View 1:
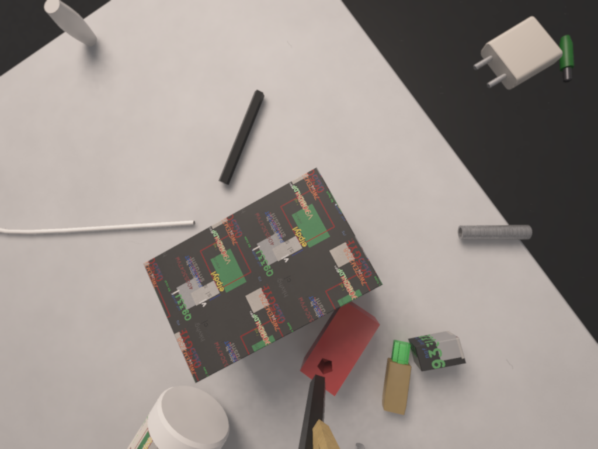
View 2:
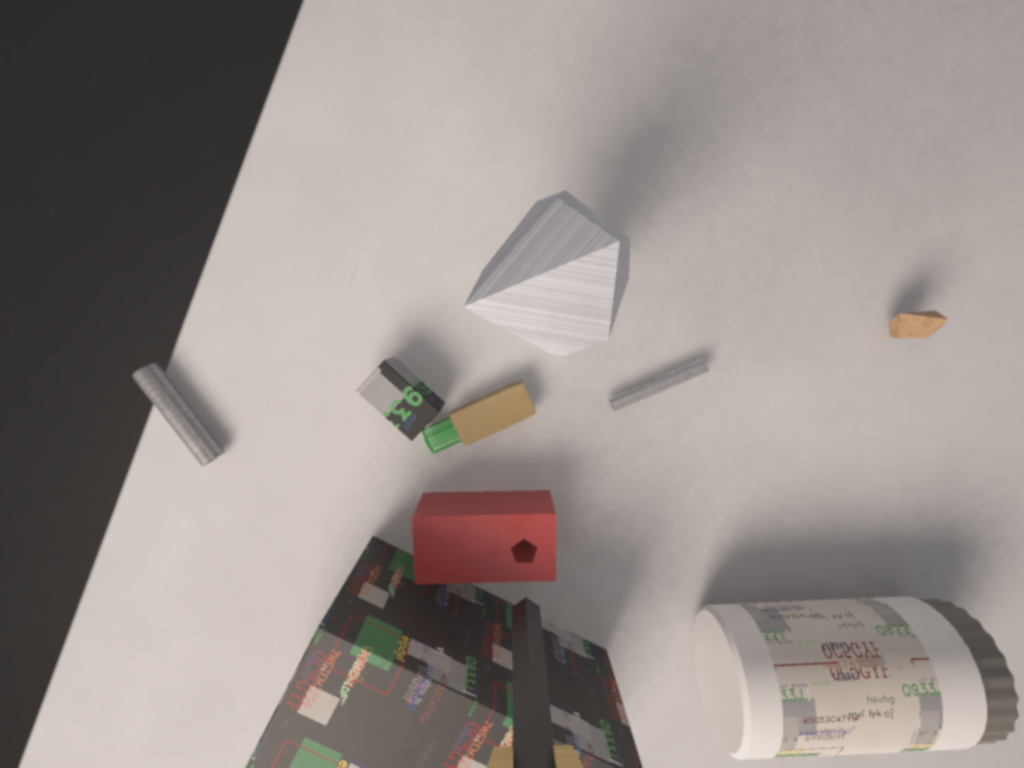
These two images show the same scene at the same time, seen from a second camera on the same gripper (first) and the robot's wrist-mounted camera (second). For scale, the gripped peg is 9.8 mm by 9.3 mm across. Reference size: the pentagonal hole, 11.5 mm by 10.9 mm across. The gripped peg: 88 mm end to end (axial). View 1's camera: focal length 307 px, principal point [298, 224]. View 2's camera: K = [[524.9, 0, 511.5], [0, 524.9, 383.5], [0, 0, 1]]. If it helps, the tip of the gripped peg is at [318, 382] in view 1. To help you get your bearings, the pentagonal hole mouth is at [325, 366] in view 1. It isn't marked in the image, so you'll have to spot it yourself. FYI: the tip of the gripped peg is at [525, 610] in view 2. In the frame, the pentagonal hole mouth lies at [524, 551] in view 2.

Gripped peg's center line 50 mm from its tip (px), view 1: [313, 427]
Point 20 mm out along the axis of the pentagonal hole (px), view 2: [526, 575]
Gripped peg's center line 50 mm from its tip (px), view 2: [531, 716]
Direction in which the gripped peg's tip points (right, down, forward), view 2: [0.00, -0.12, 0.99]
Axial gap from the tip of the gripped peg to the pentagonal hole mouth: 37.3 mm
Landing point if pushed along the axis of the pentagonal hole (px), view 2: [522, 561]
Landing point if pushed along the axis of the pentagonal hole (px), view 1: [321, 361]

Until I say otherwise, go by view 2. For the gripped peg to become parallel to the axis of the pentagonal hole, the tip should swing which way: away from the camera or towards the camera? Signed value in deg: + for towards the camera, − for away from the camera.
0

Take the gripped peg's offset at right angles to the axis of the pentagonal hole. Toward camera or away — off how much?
4.0 mm away from the camera.

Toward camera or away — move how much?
4.0 mm toward the camera.

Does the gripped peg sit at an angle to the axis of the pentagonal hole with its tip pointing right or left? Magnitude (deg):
Right, 1 degree

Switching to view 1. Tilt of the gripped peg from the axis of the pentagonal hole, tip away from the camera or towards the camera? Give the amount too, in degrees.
0 degrees
